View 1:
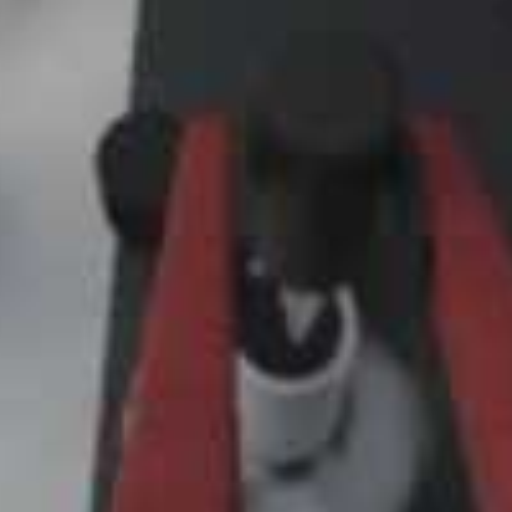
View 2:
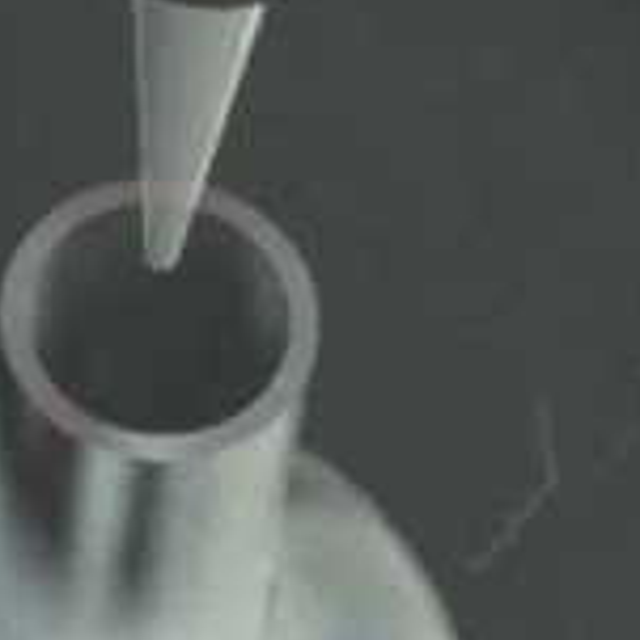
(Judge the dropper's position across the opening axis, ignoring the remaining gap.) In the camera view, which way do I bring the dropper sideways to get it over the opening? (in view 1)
To the left

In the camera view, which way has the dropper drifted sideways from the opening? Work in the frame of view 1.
To the right

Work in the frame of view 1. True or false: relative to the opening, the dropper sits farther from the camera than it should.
False
